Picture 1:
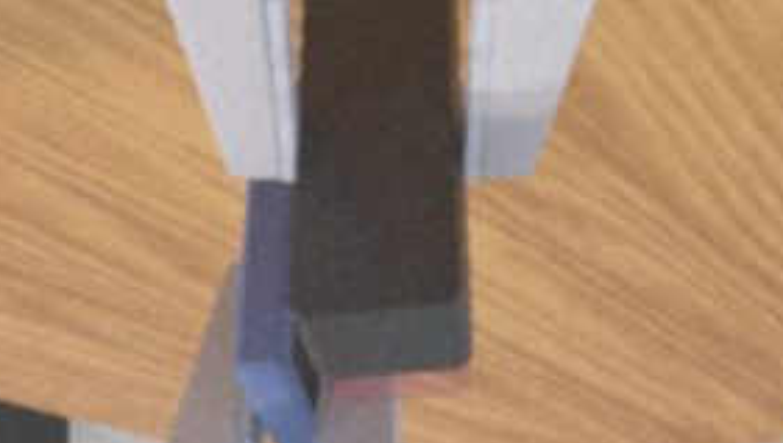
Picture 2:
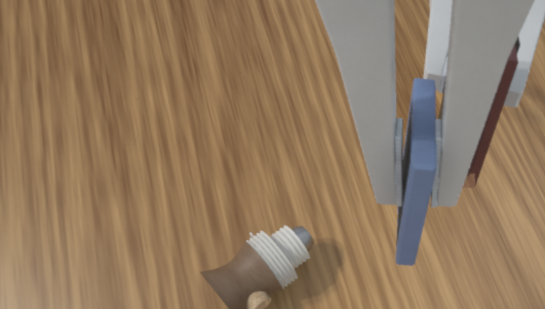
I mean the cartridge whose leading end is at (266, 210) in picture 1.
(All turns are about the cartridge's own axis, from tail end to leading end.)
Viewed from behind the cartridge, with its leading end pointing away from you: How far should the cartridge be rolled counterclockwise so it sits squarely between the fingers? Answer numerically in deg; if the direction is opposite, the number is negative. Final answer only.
+6
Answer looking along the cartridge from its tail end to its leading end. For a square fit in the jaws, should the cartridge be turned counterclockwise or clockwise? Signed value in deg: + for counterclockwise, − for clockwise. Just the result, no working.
+6
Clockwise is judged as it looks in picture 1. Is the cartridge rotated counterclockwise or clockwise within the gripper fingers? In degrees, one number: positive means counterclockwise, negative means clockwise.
+6
